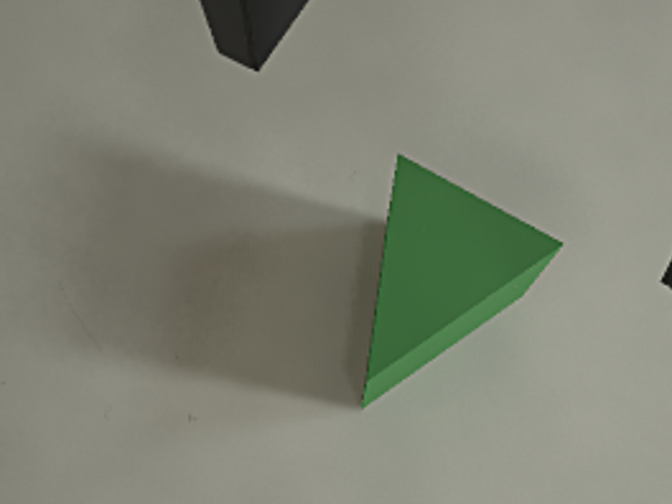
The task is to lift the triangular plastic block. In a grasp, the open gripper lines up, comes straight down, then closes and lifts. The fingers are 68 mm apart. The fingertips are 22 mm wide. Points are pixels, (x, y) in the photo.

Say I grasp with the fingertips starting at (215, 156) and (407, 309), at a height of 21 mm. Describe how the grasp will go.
A finger hits the triangular plastic block on the way in.
